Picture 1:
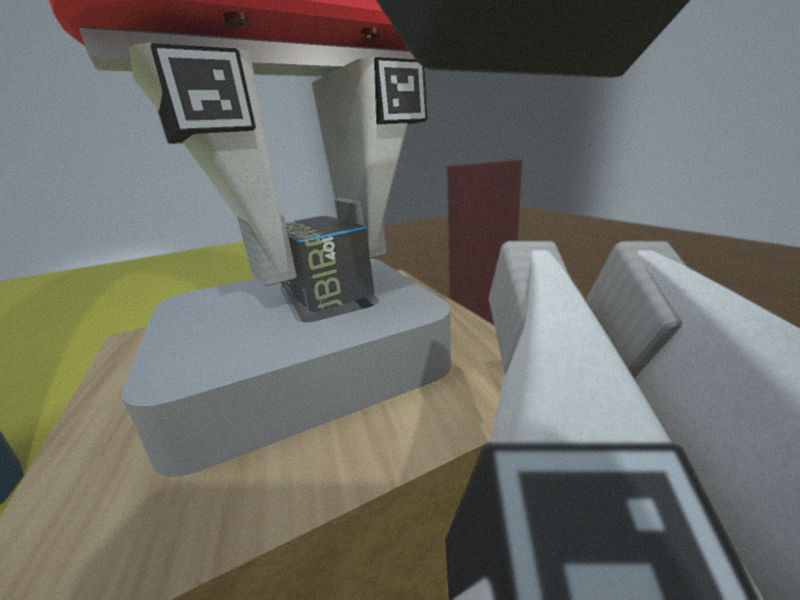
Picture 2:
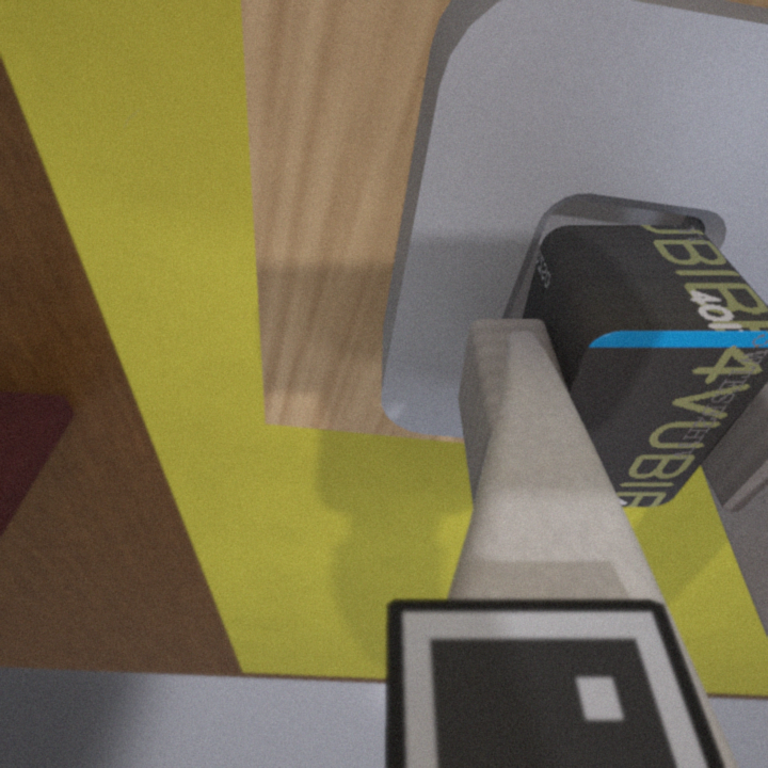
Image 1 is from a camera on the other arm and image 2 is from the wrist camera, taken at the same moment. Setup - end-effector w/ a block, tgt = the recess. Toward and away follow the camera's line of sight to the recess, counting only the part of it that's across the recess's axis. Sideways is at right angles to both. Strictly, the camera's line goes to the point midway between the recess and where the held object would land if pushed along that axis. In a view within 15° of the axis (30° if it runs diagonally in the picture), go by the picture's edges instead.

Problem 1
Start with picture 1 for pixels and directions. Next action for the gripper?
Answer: Roll the block 8° clockwise, as seen from its rear end. Then guide it straight in.

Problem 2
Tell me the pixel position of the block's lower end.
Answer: x=325, y=288

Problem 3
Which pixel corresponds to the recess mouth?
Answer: x=326, y=293

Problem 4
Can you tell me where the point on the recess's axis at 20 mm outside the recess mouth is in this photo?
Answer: x=318, y=241

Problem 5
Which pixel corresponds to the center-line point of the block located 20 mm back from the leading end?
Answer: x=315, y=236

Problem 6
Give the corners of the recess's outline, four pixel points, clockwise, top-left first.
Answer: x=283, y=284, x=342, y=272, x=376, y=302, x=304, y=321

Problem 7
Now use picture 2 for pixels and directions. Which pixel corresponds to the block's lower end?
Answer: x=589, y=327

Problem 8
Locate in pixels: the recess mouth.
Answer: x=585, y=320

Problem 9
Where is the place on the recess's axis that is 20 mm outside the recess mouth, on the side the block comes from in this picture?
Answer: x=622, y=406

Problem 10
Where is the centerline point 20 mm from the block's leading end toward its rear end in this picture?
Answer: x=629, y=418

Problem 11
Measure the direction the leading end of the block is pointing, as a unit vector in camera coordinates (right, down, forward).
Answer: [0.00, -0.72, 0.69]

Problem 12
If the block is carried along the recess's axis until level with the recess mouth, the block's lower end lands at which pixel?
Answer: x=585, y=320

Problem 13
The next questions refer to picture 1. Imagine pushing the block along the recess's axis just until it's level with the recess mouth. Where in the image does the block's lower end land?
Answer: x=326, y=293

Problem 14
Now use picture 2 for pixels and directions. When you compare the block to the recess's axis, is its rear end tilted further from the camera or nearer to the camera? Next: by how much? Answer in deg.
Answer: Further, 1°
